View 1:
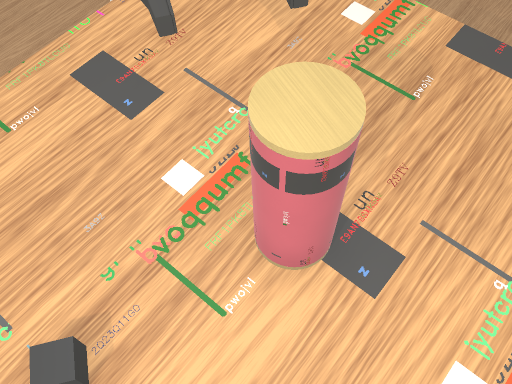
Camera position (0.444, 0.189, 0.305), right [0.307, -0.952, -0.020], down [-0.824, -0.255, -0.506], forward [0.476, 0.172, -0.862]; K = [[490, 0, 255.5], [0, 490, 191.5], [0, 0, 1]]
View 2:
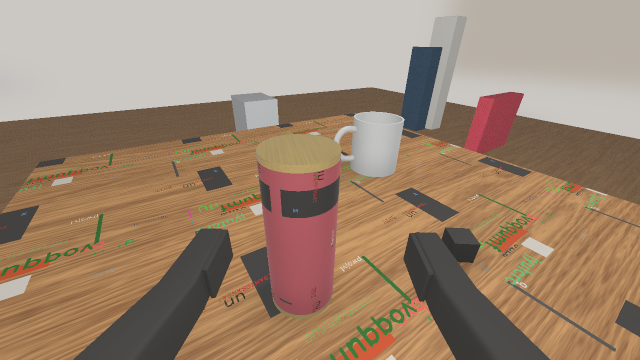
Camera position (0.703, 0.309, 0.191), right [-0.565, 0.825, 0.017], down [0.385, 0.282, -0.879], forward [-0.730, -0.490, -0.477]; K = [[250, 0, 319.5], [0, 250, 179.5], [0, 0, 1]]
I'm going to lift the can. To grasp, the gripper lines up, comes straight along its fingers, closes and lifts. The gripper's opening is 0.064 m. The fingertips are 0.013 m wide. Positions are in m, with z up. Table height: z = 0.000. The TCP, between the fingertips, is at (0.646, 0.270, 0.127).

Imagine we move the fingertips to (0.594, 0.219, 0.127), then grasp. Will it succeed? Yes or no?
Yes

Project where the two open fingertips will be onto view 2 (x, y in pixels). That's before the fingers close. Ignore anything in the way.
(246, 161) and (350, 163)

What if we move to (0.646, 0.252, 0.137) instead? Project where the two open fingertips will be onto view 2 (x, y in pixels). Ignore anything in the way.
(196, 203) and (363, 206)

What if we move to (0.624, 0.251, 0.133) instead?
(242, 188) and (383, 191)
